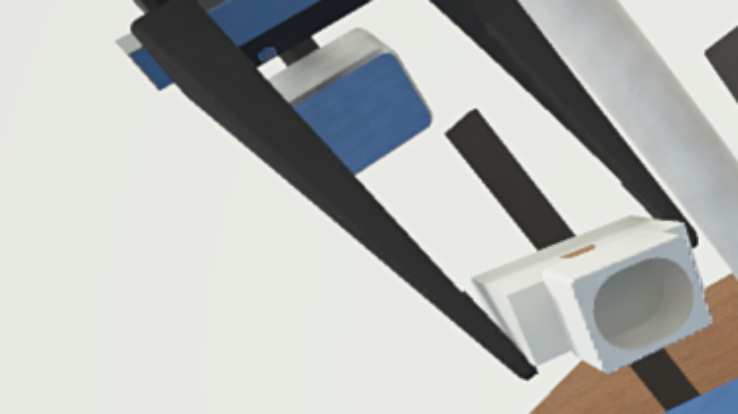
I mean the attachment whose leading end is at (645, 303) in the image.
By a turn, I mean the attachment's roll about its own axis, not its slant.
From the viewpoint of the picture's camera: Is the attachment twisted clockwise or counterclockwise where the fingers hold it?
Clockwise
